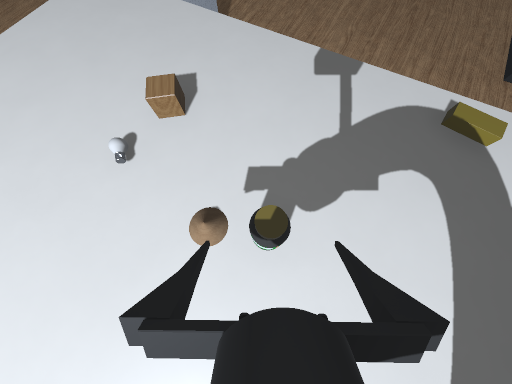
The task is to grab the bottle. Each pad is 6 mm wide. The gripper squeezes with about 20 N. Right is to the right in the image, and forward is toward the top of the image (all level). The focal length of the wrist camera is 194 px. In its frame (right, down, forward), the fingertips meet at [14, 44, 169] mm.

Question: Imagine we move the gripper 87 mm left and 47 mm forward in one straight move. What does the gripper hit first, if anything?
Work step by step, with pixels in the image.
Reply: Path of the gripper's tip: [271, 242] to [179, 193]
Height above the table: 66 mm to 66 mm
After 46 mm, a finger hits the bottle at [286, 220].
Answer: The bottle
